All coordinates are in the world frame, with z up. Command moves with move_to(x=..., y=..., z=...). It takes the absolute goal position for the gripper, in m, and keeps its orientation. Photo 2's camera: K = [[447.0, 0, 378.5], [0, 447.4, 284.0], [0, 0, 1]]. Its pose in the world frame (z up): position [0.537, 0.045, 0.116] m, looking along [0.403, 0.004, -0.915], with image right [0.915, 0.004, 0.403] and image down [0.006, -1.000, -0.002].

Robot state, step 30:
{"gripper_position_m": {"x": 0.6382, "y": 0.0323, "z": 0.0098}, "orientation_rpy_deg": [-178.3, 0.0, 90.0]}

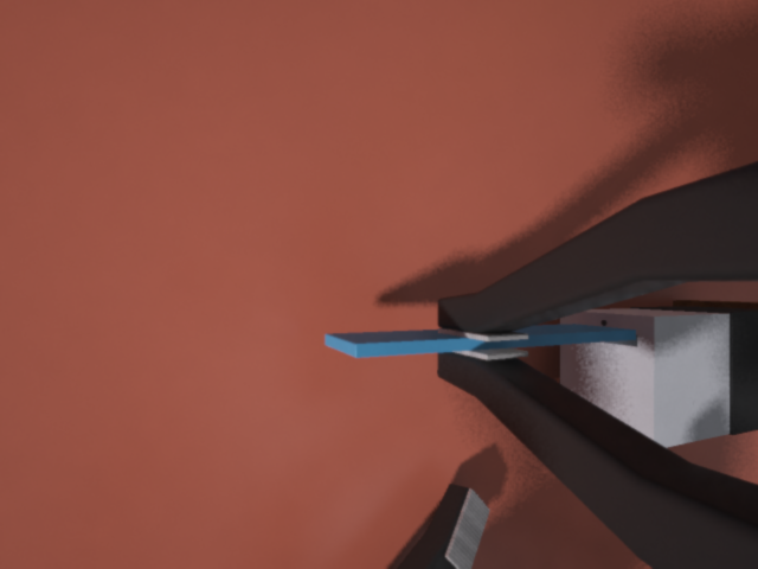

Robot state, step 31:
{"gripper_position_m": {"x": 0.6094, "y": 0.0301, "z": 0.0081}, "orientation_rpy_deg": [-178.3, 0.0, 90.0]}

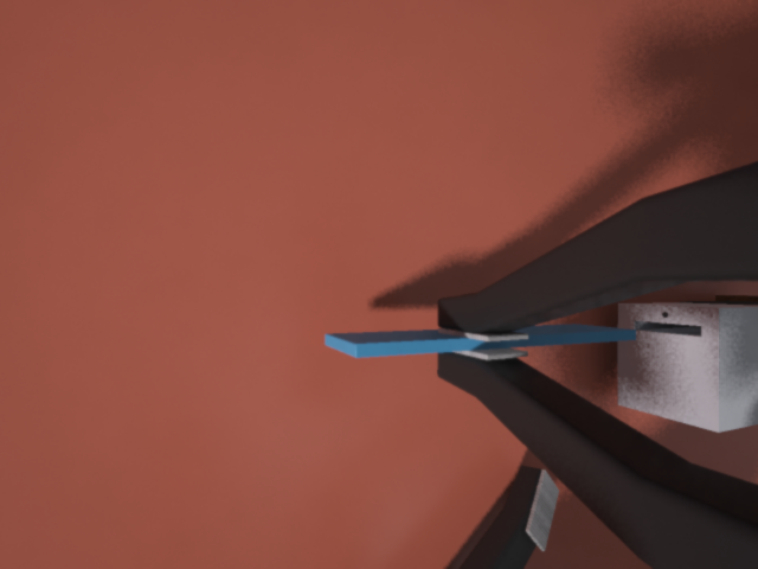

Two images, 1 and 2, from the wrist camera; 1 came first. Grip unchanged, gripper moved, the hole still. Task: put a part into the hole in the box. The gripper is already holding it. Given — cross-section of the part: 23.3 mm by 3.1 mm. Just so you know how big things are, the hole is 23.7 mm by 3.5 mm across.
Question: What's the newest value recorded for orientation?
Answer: [-178.3, 0.0, 90.0]
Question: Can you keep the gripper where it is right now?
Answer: move_to(x=0.6094, y=0.0301, z=0.0081)
